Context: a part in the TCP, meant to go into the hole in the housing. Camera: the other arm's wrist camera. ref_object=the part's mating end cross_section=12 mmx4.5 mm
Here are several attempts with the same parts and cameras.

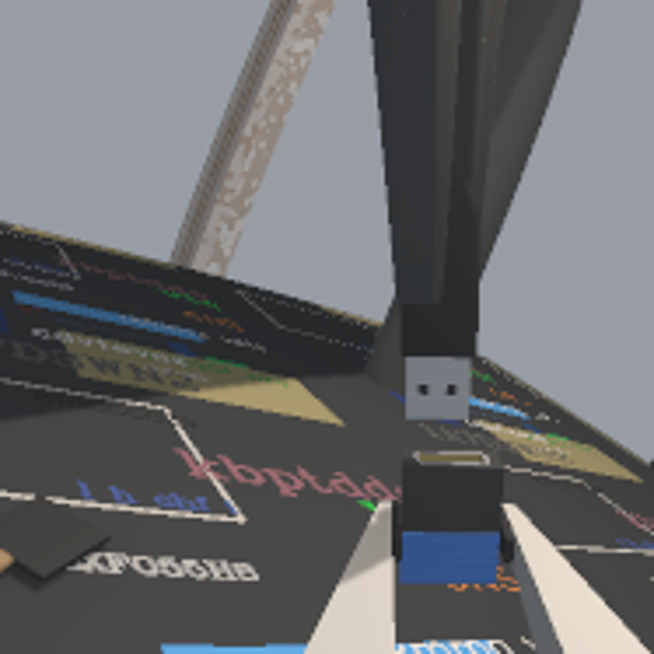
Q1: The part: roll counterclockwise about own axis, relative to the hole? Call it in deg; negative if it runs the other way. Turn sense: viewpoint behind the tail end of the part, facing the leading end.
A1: -2
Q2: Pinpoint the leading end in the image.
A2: [436, 417]
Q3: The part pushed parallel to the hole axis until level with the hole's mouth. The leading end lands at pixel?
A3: [435, 454]

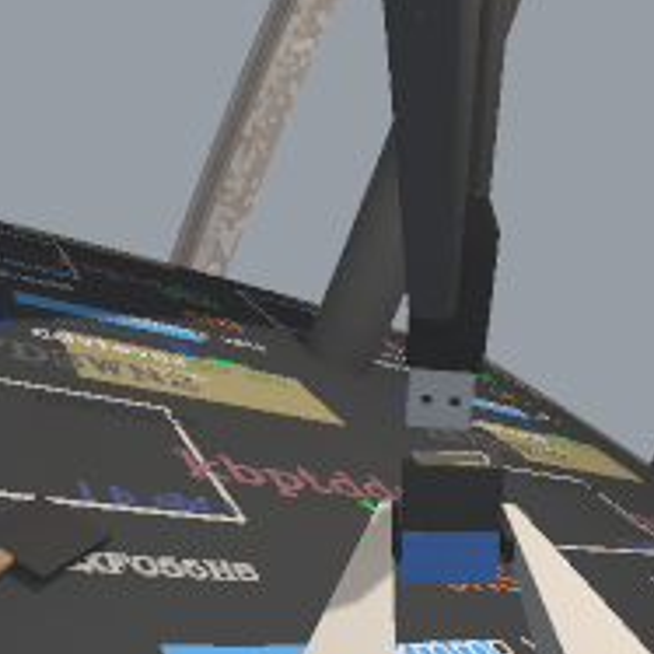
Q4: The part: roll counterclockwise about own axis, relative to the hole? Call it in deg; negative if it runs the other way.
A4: 1
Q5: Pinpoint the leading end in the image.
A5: [436, 424]
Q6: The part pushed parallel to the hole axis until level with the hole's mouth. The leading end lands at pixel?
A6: [435, 453]

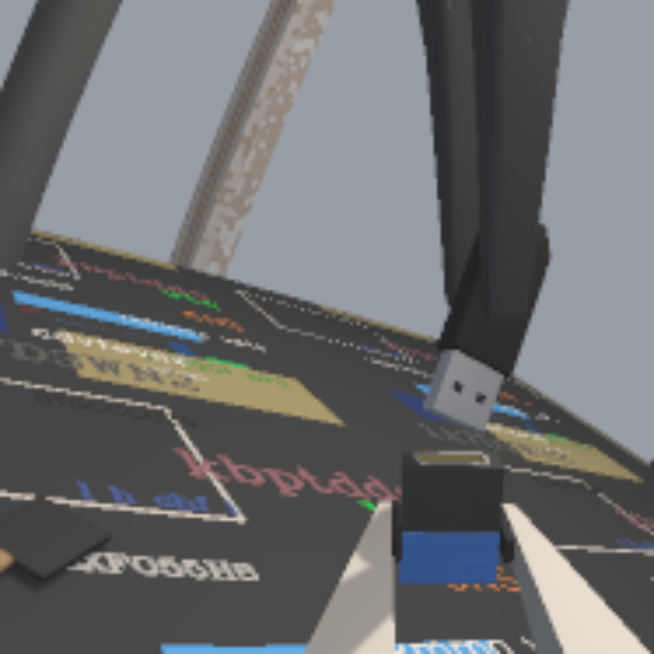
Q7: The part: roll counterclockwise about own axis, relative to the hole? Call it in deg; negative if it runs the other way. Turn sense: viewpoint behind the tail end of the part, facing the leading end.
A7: 22
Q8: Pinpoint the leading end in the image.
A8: [453, 421]
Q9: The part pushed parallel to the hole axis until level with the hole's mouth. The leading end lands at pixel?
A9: [451, 460]

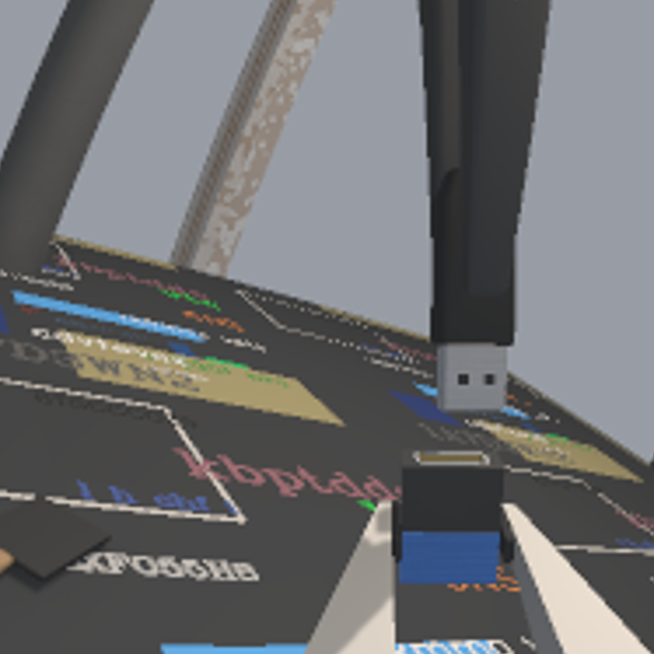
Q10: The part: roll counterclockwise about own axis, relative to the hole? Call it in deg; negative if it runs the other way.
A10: 15
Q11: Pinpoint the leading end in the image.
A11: [471, 410]
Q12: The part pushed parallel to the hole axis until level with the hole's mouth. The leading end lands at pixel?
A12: [468, 463]

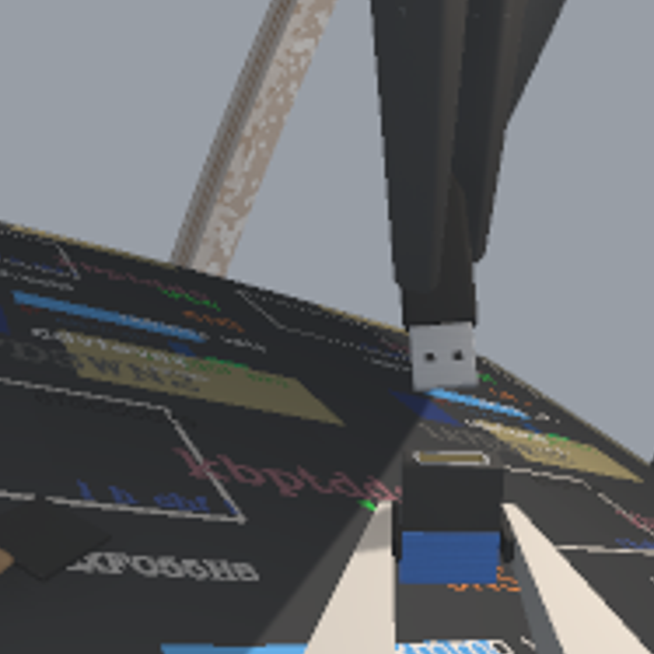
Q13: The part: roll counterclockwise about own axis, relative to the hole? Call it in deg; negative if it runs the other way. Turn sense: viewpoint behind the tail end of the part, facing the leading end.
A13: -3
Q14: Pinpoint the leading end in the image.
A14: [445, 388]
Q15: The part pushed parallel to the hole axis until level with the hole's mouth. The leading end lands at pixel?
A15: [443, 453]

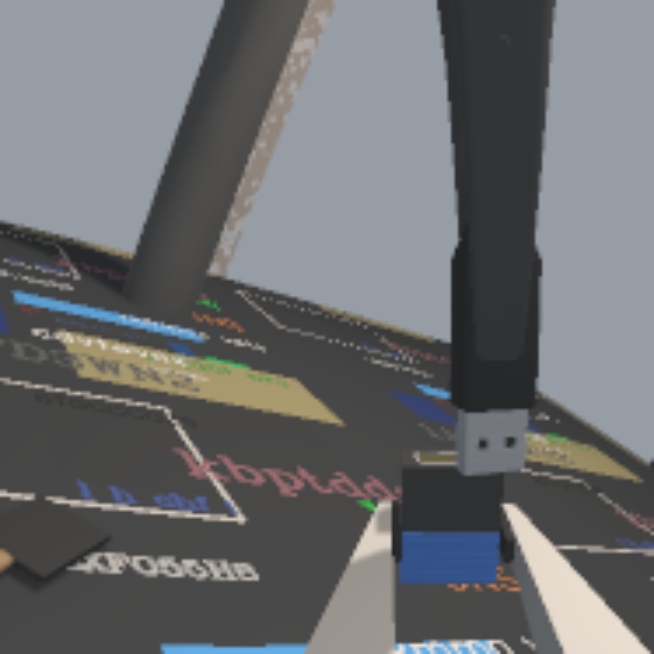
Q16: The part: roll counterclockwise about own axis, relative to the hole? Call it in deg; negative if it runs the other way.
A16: 16
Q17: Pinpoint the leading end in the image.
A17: [490, 469]
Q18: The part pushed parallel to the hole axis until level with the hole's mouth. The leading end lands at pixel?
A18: [490, 471]

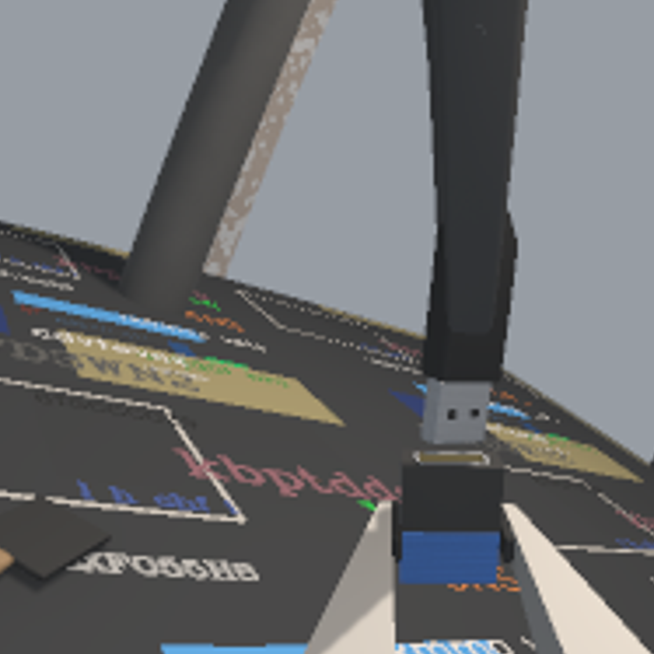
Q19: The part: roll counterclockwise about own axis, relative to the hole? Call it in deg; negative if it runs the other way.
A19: 32
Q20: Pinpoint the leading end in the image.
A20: [452, 440]
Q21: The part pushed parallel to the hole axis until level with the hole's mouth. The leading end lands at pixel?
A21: [451, 457]
